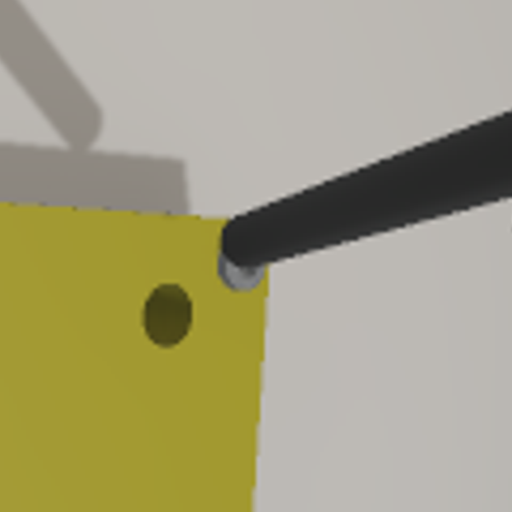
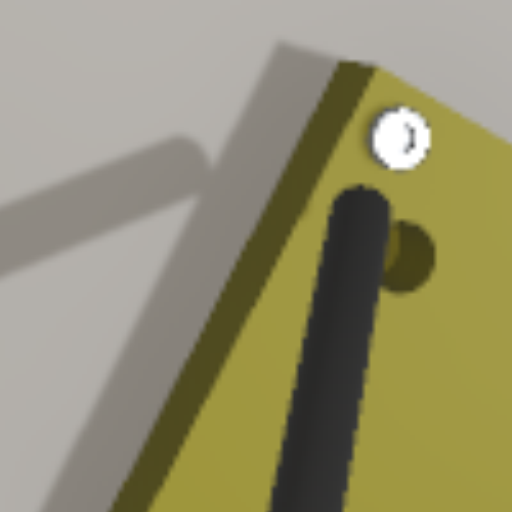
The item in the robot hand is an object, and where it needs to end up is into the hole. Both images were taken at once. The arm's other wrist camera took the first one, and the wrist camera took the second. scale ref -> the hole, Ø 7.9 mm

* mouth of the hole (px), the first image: (168, 315)
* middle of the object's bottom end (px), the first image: (246, 241)
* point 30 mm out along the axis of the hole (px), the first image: (340, 337)
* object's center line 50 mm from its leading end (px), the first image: (374, 199)
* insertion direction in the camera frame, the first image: [-0.70, -0.08, 0.71]
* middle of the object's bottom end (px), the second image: (361, 214)
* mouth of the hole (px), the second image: (401, 257)
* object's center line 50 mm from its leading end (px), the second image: (311, 479)
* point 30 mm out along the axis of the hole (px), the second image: (484, 293)
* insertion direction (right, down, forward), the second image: [-0.24, -0.33, 0.91]
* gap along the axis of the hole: 11.6 mm
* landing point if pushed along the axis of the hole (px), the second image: (333, 203)
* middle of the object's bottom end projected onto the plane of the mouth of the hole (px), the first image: (182, 236)

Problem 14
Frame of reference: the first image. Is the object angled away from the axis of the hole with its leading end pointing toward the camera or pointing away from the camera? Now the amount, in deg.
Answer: away, 29°

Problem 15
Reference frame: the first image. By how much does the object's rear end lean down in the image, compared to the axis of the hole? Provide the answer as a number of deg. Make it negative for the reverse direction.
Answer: -5

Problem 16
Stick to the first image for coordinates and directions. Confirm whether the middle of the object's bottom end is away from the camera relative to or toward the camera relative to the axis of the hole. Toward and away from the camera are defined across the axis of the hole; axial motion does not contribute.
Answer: away

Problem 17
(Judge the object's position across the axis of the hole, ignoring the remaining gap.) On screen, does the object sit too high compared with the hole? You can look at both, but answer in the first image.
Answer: Yes
